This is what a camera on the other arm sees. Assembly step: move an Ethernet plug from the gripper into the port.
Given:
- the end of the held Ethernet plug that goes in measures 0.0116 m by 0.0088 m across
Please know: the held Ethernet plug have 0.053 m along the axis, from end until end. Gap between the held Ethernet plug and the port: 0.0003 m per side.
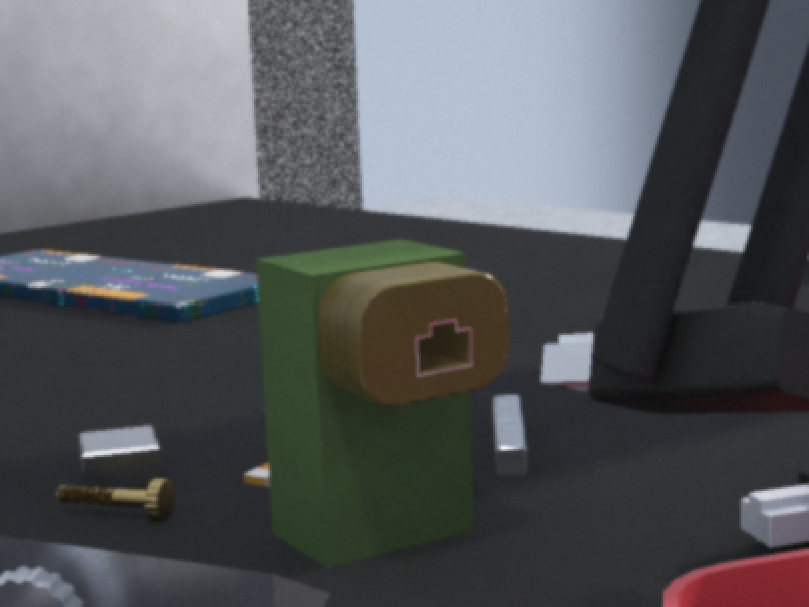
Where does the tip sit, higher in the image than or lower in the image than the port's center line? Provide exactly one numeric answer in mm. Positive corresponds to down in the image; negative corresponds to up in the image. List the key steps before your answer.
Tip at (565, 368), port at (444, 351)
Gap along the axis ≈ 40.8 mm
Pushed straight in, it lands at (439, 329)
Its miss has a component of 19.0 px up in the image
Scale that way ≈ 5.06 px/mm
Offset = 19.0 / 5.06 = 3.8 mm
Final answer: -3.8

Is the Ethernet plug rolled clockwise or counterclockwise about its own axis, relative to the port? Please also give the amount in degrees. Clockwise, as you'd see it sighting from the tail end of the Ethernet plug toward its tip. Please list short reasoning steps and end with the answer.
Across its tip, its midline runs from (563, 393) to (567, 343)
Matched to the port, that would run from (569, 393) to (561, 343)
So it's rolled about 19° clockwise
Final answer: Clockwise, 19 deg

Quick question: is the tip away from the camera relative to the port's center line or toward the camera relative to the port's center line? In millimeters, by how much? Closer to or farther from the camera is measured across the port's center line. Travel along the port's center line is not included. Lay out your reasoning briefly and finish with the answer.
Tip at (565, 368), port at (444, 351)
Gap along the axis ≈ 40.8 mm
Pushed straight in, it lands at (439, 329)
Its miss has a component of 10.4 px toward the camera
Scale that way ≈ 4.17 px/mm
Offset = 10.4 / 4.17 = 2.5 mm
Final answer: Toward, 2.5 mm

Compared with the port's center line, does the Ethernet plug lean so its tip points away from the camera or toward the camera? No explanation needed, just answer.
Toward
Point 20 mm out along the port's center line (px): (501, 370)
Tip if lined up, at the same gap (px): (569, 392)
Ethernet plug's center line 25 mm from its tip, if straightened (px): (659, 397)
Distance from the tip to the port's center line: 4.5 mm
